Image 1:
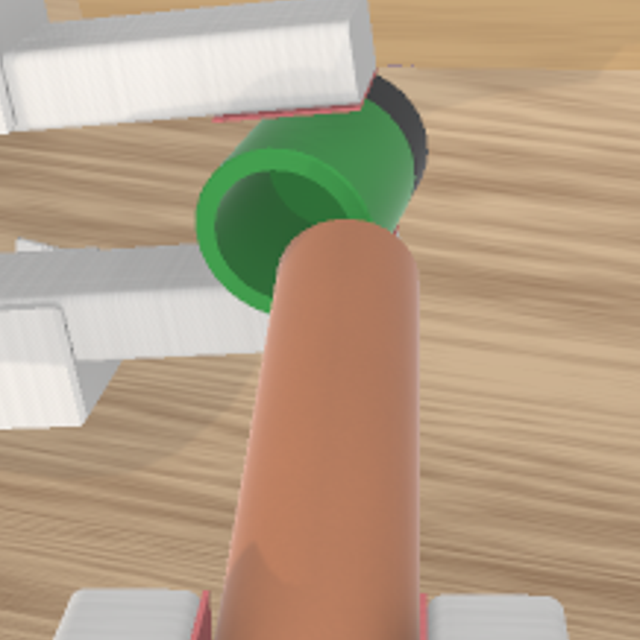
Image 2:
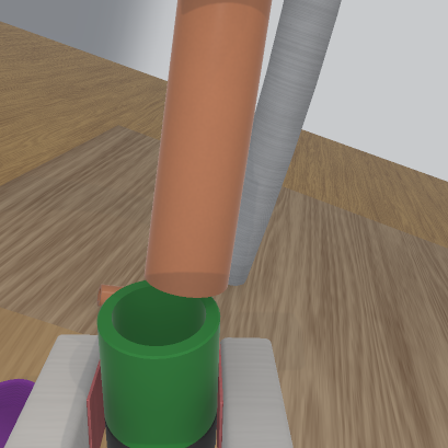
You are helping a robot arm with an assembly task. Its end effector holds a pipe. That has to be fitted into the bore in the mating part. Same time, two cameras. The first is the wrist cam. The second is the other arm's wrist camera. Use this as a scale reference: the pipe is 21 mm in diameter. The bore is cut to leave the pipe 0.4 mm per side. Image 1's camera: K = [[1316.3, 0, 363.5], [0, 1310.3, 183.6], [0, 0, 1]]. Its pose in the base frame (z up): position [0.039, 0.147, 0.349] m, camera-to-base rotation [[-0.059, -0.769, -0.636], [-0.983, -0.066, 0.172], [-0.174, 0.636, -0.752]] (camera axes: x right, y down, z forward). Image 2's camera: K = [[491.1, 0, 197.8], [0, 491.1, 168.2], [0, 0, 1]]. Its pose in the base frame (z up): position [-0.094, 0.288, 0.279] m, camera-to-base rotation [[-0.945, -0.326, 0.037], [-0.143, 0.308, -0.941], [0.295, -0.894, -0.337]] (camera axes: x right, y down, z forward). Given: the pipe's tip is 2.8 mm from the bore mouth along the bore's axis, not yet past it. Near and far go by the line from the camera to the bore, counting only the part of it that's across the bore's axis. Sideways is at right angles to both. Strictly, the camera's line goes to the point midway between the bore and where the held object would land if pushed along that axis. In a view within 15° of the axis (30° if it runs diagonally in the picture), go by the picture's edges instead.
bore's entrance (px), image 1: (283, 237)
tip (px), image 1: (348, 279)
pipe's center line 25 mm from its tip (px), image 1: (339, 384)
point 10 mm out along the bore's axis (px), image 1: (262, 266)
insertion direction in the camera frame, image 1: [0.24, -0.39, 0.89]
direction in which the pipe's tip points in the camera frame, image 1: [0.04, -0.49, 0.87]
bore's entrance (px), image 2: (159, 313)
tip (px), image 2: (186, 278)
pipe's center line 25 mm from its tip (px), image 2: (199, 181)
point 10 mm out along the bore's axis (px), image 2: (158, 276)
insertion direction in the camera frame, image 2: [-0.01, 0.93, 0.37]
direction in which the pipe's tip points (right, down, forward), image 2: [-0.13, 0.97, 0.18]
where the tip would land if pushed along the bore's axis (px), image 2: (186, 287)
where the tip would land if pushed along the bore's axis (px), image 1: (352, 271)
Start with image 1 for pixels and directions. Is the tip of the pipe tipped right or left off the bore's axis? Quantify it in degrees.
13° left
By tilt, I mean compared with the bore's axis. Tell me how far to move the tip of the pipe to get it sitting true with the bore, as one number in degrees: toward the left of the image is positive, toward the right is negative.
-13°
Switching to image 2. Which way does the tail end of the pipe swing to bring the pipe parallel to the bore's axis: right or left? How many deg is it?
8° left
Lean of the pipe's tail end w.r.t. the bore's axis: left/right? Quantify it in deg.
8° right
